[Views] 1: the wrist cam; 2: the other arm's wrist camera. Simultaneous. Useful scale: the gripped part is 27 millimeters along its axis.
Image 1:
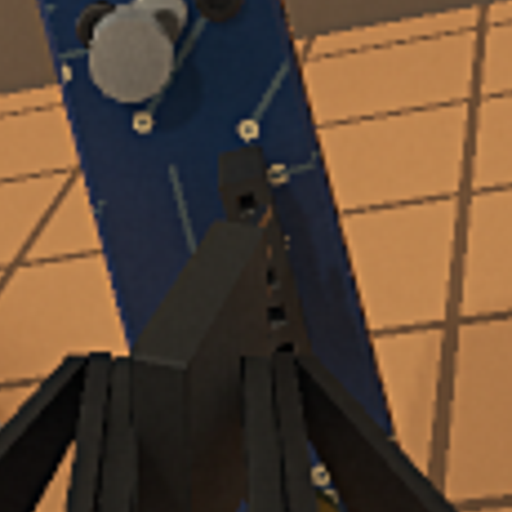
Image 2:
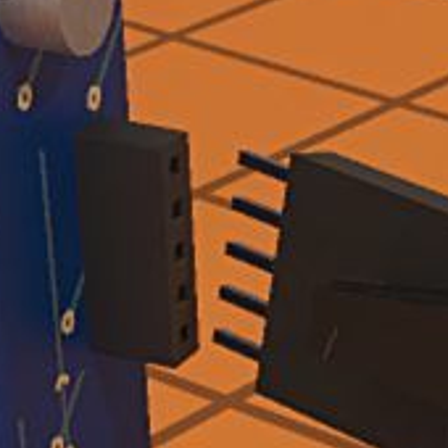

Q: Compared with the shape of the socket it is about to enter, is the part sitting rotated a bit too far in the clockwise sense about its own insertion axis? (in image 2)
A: Yes

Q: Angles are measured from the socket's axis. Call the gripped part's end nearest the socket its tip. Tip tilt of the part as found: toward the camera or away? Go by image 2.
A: As found, the tip is tilted 18° away from the camera.

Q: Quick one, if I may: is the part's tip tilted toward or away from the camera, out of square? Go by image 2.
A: Away

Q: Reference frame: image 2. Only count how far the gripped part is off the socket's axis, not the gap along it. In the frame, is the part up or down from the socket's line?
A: It's up from the line in the frame.

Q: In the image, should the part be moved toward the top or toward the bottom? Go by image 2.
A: Bottom

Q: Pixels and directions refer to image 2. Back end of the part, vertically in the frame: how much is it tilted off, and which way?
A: 8°, down

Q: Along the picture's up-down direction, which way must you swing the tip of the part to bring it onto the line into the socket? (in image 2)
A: Downward

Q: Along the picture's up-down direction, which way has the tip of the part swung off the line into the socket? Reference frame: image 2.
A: Upward
